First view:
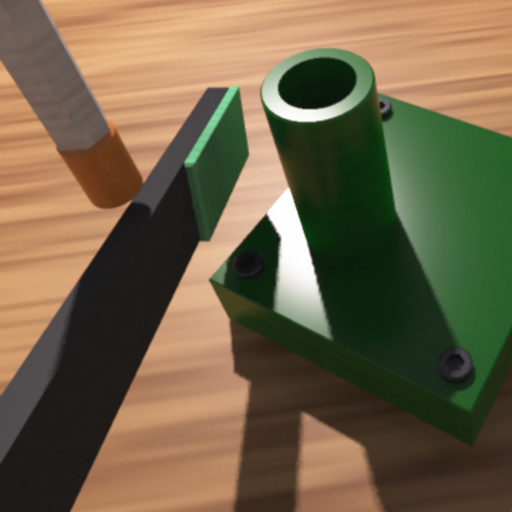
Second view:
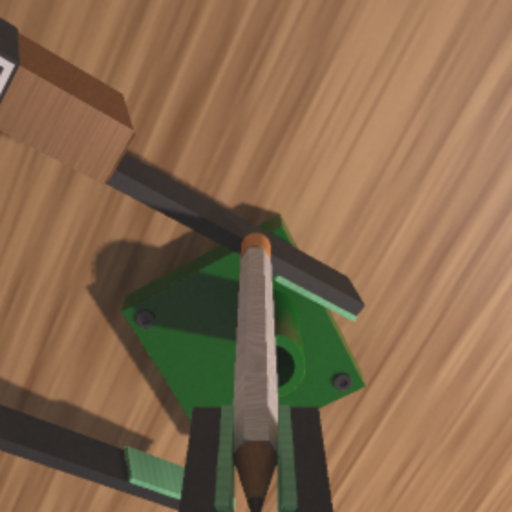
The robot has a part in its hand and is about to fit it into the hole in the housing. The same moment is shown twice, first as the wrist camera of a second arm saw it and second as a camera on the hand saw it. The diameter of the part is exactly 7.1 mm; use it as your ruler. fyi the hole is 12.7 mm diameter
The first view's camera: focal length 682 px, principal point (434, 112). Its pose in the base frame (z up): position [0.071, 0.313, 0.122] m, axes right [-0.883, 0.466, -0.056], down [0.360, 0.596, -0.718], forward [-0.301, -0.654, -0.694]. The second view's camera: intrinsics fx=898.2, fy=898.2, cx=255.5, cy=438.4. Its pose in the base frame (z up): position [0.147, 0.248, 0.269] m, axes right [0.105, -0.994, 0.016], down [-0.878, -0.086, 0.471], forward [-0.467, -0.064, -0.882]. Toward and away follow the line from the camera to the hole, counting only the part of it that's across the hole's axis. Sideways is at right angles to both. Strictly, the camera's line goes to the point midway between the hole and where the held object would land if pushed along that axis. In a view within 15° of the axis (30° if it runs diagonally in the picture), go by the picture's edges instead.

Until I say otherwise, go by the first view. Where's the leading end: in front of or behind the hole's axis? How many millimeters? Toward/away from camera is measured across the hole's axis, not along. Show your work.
The first view: leading end at (119, 192), hole at (317, 82)
The second view: leading end at (255, 246), hole at (271, 367)
Let g be the gap along the axis, d the offset away from the first view's camera, and s the offset to the right in the first view
s ≈ -31.8 mm
In the first view it looks -8.9 mm out along the axis: 0.77 g + 0.63 d + 0.12 s = -8.9
In the second view it looks -1.5 mm across the axis (right is positive): 0.98 d - 0.21 s = -1.5
Solving: g = 0.2 mm, d = -8.3 mm
Answer: in front, 8.3 mm
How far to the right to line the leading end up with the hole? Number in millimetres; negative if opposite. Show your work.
Leading end at (119, 192), hole at (317, 82)
Gap along the axis ≈ 0.2 mm
Pushed straight in, it lands at (119, 193)
Its miss has a component of 223.6 px to the left
Scale that way ≈ 7.02 px/mm
Offset = 223.6 / 7.02 = 31.9 mm
Answer: 31.9
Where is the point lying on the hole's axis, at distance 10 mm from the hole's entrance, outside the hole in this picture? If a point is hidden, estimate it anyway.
(305, 32)
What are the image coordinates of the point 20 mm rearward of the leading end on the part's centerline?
(55, 86)
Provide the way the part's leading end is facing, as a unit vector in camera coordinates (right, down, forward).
[0.05, 0.71, 0.70]
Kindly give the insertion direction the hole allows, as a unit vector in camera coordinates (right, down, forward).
[0.06, 0.72, 0.69]
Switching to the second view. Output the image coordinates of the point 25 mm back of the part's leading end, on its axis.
(255, 277)
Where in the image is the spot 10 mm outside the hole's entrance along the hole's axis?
(272, 382)
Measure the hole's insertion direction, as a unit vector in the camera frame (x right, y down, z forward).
[-0.02, -0.47, 0.88]
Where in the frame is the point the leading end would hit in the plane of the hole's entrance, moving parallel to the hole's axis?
(255, 245)
